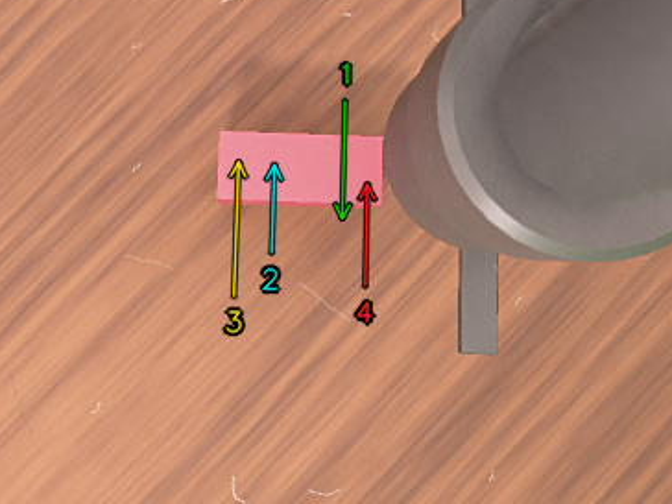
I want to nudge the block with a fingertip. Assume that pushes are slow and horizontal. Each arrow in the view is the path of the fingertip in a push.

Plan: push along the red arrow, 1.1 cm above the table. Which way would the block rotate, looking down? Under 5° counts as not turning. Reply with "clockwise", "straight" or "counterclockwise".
counterclockwise
